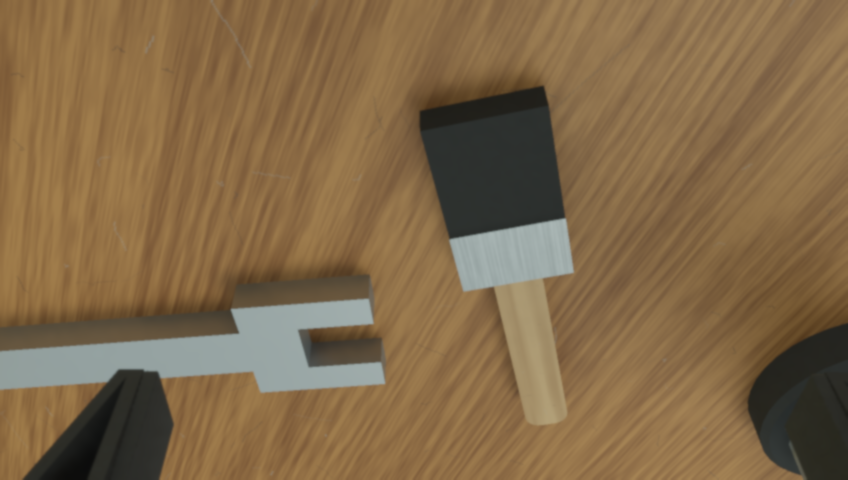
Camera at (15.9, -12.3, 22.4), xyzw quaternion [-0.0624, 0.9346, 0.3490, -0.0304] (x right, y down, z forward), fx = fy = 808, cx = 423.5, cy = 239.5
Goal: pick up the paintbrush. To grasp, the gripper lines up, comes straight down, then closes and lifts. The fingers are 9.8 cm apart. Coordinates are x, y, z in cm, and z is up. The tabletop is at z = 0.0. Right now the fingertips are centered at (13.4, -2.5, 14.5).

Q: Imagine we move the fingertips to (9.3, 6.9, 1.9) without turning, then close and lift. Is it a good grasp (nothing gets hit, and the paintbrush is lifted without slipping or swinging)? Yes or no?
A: No
